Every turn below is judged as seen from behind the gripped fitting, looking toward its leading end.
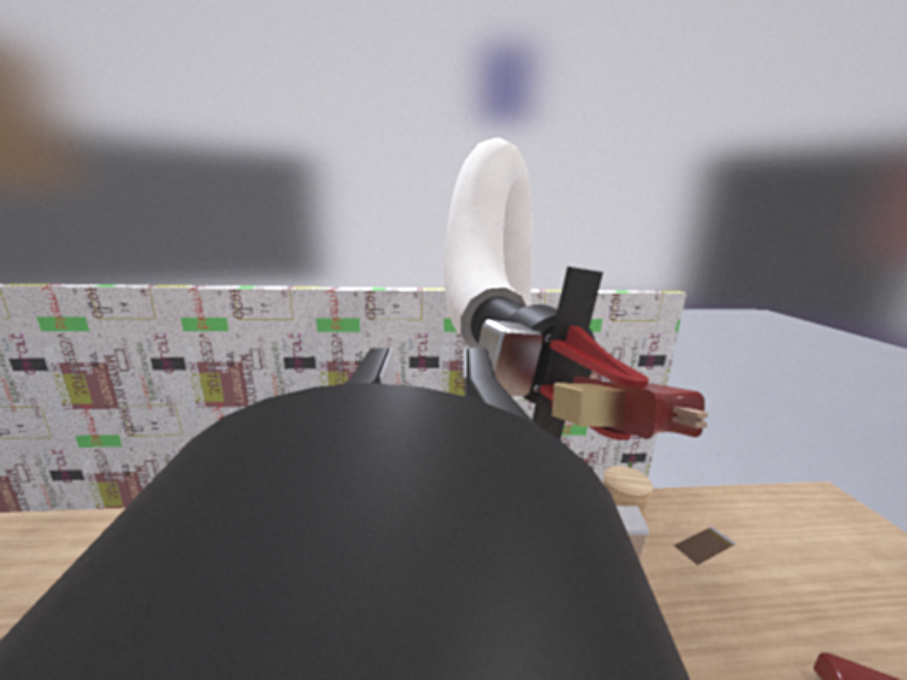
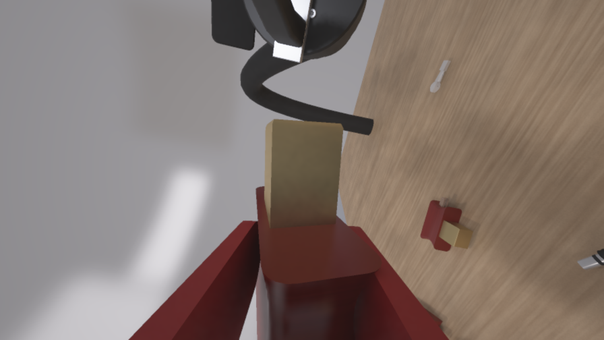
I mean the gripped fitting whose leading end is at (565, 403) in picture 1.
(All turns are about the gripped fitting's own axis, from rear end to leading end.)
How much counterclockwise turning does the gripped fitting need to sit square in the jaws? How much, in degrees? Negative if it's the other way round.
+15

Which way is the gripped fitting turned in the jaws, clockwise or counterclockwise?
clockwise
